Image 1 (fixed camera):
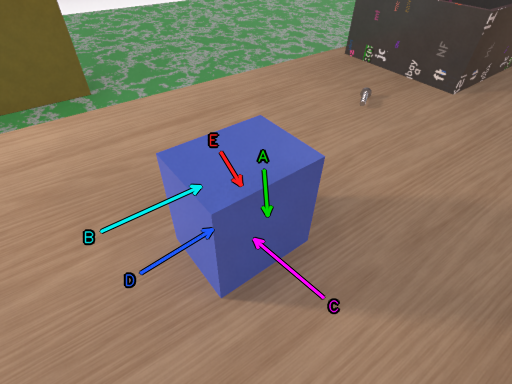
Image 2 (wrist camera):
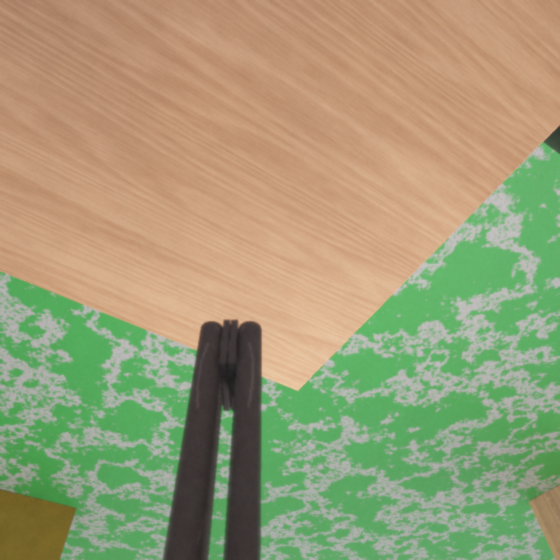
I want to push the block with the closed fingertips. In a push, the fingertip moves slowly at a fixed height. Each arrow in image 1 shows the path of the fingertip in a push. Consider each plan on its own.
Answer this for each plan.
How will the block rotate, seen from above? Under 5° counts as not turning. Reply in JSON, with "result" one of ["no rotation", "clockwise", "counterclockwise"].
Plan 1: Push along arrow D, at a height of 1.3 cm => {"result": "clockwise"}
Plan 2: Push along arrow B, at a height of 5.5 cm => {"result": "no rotation"}
